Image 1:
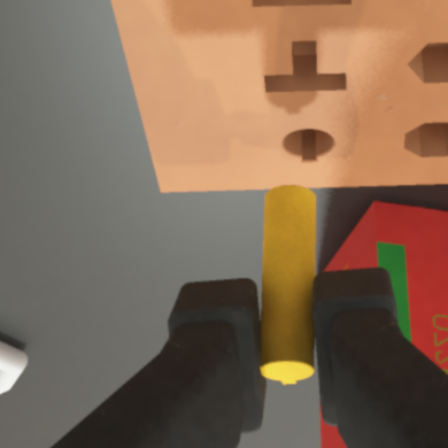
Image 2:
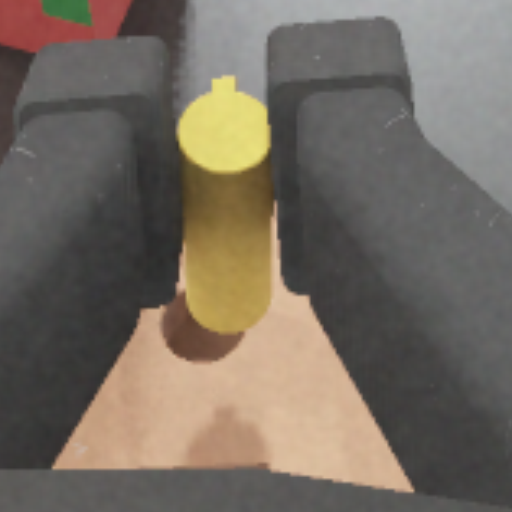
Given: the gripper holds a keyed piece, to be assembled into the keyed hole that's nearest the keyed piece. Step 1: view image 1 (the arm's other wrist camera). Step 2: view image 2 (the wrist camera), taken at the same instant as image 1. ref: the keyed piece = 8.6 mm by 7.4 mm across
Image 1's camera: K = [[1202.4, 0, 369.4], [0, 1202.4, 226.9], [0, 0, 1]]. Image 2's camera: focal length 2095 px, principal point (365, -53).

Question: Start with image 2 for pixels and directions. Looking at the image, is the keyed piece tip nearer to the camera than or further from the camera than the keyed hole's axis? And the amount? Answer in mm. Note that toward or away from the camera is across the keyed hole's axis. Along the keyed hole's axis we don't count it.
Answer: 3 mm nearer

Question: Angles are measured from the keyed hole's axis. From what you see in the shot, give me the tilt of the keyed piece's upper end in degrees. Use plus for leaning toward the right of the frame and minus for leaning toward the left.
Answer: 2°

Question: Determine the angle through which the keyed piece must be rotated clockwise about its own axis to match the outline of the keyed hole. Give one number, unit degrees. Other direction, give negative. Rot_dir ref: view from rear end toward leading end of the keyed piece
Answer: 2

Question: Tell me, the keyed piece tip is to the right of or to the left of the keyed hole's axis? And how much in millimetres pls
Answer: 3 mm right

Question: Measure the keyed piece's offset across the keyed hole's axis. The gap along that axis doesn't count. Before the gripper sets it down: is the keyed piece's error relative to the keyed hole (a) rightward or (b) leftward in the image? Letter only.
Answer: a
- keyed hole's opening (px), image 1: (308, 143)
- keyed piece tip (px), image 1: (290, 196)
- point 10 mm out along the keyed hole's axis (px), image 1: (310, 201)
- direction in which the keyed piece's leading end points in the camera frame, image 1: [-0.01, -0.89, 0.46]
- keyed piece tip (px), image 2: (228, 295)
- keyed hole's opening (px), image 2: (203, 322)
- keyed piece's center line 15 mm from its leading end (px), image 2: (227, 208)
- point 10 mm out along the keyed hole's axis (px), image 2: (197, 273)
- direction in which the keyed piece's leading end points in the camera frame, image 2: [-0.04, 0.60, 0.80]
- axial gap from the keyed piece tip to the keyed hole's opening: 11 mm
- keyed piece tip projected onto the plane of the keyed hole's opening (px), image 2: (234, 347)
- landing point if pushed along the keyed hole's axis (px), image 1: (289, 135)

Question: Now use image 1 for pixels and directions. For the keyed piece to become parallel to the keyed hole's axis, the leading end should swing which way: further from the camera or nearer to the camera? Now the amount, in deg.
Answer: 1° further

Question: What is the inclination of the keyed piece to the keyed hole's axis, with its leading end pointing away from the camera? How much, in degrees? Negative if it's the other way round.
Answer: -1

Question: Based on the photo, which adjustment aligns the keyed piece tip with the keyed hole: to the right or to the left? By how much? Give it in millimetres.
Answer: 3 mm right

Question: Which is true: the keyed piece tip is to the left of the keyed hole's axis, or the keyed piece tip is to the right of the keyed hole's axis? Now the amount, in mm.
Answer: 3 mm left
